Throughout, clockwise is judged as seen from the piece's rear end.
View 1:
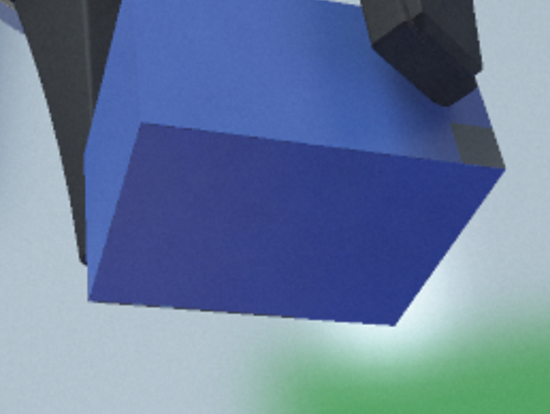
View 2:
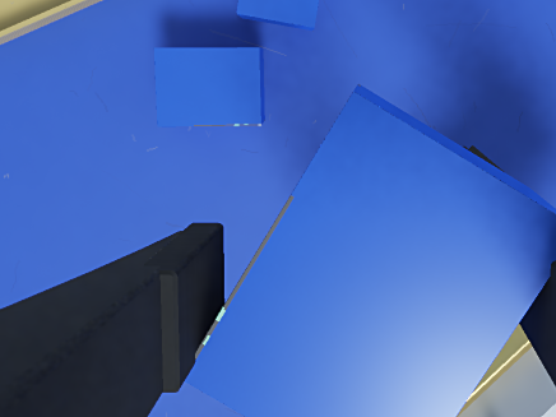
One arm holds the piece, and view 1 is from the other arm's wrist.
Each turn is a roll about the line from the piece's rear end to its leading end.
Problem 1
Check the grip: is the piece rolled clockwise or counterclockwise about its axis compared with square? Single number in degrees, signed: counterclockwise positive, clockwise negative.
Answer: -31
